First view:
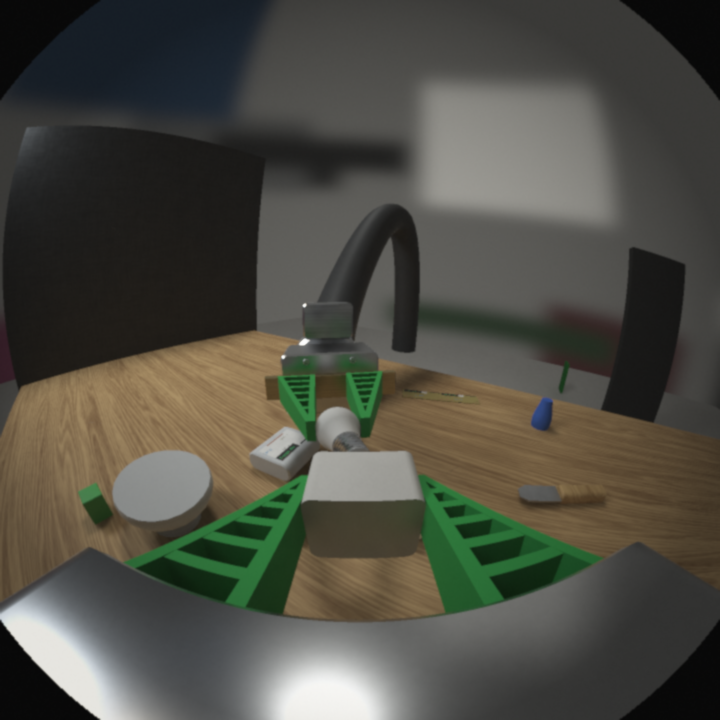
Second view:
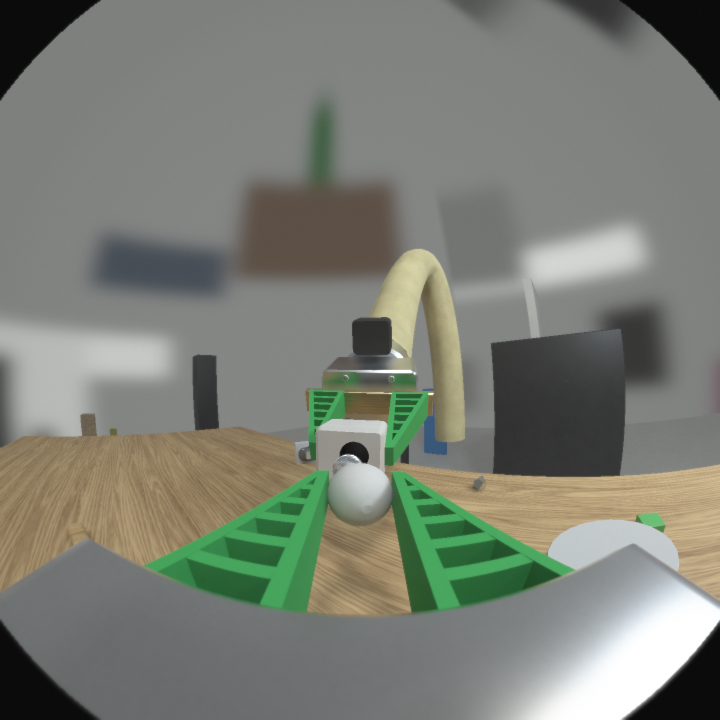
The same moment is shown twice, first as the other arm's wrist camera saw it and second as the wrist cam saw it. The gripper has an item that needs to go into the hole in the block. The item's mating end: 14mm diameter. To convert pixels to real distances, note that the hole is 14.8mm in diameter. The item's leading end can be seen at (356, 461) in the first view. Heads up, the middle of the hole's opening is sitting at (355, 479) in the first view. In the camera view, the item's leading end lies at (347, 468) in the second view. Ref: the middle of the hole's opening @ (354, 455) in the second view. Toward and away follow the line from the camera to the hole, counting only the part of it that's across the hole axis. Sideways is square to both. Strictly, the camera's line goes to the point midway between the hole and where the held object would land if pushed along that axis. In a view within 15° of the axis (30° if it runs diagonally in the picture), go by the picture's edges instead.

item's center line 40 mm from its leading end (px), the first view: (332, 419)
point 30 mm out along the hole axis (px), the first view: (356, 437)
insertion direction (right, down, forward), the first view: [0.00, 0.27, -0.96]
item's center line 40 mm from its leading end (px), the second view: (367, 509)
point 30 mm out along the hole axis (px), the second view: (340, 477)
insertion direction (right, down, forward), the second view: [0.16, 0.06, 0.99]
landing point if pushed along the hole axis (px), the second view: (353, 459)
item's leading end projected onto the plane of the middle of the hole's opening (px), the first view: (356, 482)
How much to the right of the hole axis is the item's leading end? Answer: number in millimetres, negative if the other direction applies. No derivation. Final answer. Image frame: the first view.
0.5
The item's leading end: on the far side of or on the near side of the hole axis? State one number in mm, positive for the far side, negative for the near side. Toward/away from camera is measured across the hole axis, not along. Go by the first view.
1.8
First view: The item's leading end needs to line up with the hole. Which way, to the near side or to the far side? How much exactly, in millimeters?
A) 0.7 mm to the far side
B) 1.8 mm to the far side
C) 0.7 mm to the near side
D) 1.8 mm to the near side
D
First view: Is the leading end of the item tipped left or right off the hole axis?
right
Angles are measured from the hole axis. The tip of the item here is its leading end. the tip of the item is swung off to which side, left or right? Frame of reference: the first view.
right
